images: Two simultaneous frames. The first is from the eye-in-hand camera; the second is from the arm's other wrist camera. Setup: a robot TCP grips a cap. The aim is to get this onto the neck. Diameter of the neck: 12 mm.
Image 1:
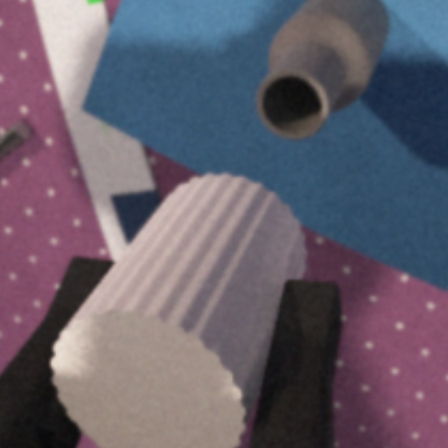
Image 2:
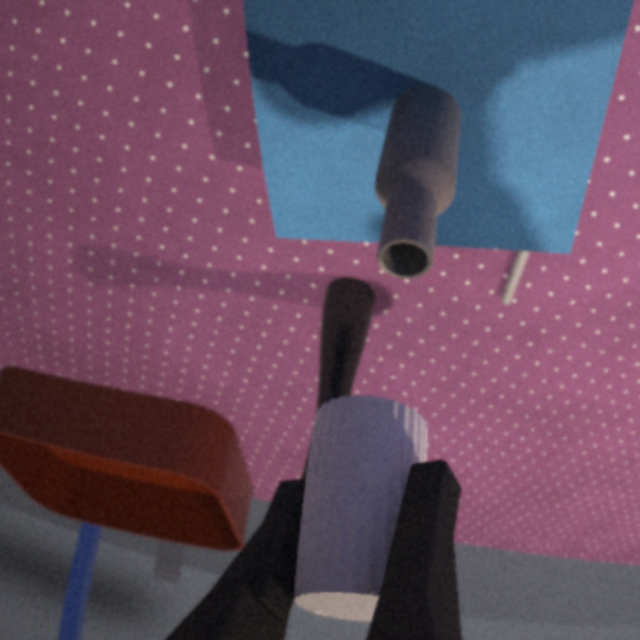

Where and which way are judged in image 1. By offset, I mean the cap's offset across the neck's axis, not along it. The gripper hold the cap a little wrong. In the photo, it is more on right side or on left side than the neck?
Right side
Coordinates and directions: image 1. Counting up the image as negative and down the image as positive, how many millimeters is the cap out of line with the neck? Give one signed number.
+3.9 mm
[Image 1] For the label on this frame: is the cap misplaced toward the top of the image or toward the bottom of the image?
Bottom
